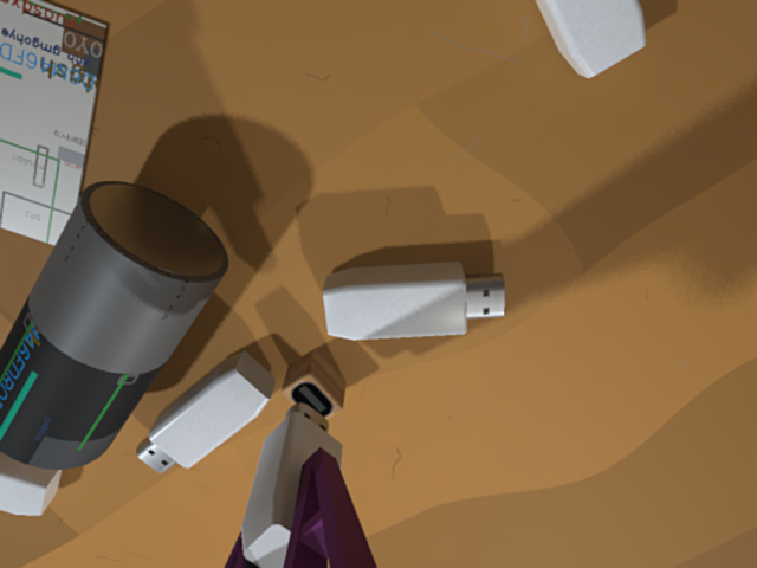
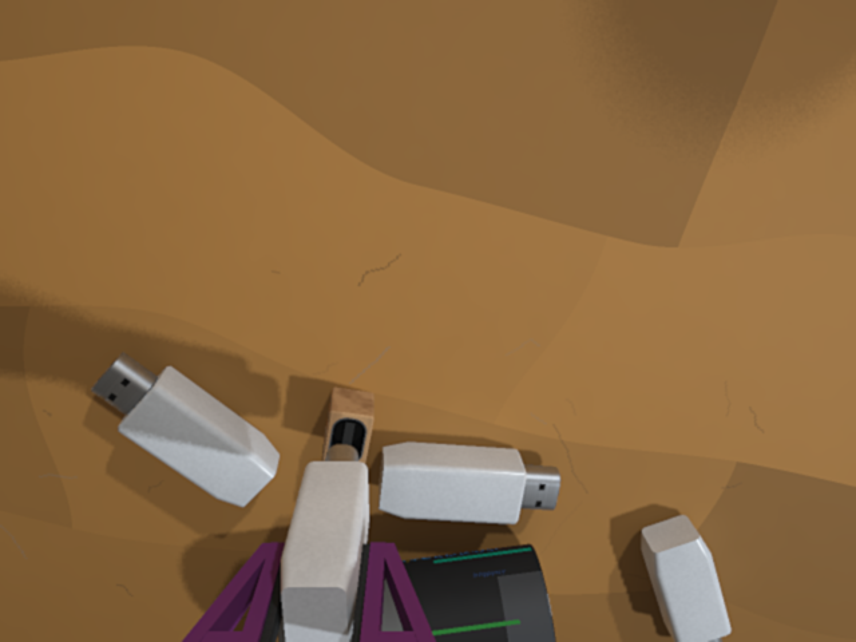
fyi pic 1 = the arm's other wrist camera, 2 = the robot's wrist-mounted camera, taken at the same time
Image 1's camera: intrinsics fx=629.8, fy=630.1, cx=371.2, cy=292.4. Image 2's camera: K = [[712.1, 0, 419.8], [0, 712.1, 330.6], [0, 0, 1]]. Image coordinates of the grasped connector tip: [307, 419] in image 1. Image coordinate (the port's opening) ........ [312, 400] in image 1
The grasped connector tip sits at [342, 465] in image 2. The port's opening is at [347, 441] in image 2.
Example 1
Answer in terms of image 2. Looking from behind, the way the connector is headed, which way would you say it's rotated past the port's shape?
Counterclockwise.

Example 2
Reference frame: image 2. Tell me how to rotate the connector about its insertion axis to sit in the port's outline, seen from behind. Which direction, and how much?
Clockwise, 11 degrees

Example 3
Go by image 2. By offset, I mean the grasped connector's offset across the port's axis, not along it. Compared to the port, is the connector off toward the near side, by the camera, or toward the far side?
Toward the far side, 1 mm.

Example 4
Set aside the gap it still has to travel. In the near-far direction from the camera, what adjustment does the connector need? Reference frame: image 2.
Move it nearer the camera.

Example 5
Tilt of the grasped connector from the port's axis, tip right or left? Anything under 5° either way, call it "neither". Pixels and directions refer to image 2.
neither

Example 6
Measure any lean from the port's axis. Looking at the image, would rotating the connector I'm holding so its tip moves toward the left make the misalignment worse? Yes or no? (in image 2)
No
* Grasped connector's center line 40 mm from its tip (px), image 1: [286, 547]
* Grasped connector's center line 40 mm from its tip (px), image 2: [317, 608]
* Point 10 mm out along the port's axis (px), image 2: [346, 466]
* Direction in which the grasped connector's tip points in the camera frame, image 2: [0.00, -0.38, 0.92]
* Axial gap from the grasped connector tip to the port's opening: 9 mm
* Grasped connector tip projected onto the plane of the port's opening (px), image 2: [344, 443]
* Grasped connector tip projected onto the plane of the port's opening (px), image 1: [312, 397]
